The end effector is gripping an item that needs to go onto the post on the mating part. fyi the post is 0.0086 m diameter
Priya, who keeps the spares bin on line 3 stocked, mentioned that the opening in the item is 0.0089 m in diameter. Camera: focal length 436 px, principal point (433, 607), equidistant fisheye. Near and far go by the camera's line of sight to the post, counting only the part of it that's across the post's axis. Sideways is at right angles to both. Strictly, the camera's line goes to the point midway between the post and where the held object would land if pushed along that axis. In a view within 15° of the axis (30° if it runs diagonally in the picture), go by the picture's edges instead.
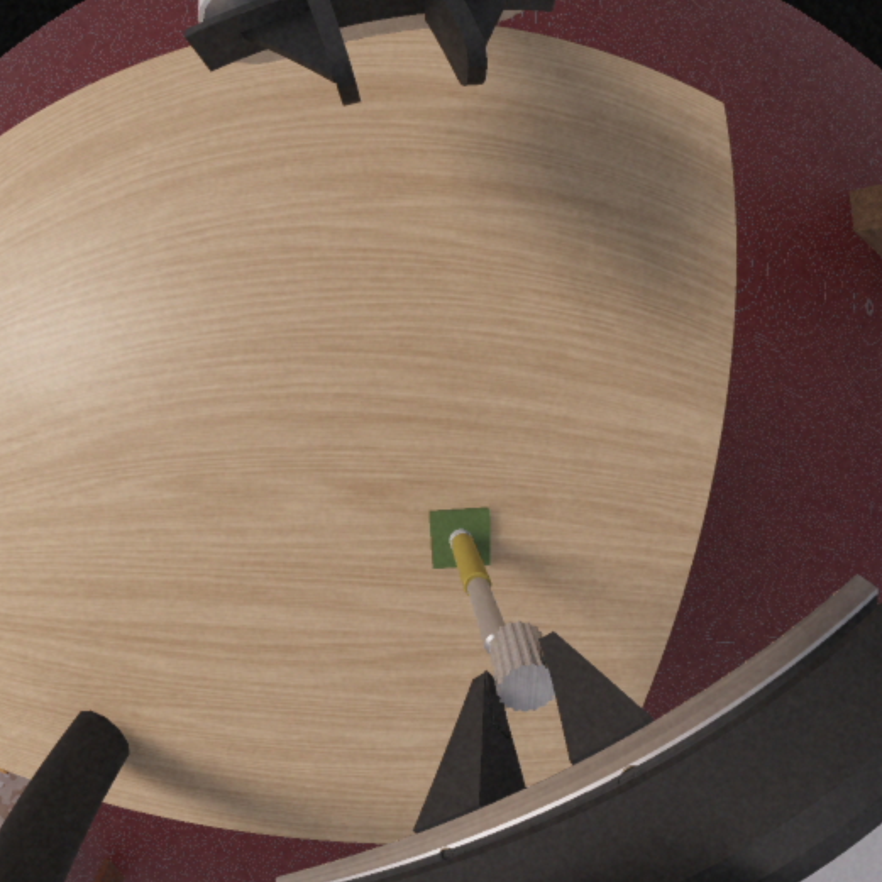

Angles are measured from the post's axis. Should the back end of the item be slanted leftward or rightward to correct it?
It should be slanted rightward.

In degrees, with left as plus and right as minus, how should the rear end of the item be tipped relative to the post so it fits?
-4°

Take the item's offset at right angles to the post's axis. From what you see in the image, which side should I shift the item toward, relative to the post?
The left

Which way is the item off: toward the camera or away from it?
Toward the camera, 2.2 mm.

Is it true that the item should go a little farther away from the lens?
Yes
